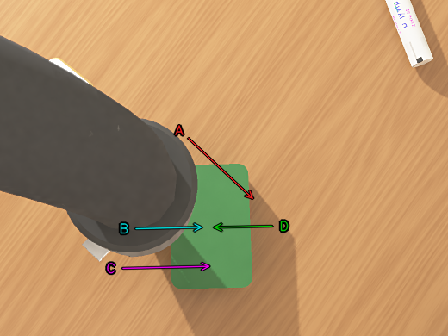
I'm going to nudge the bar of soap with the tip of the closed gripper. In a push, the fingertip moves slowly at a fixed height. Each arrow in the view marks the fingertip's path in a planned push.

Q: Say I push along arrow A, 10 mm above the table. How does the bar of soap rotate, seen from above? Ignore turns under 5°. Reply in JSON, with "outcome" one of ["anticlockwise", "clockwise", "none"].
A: {"outcome": "clockwise"}
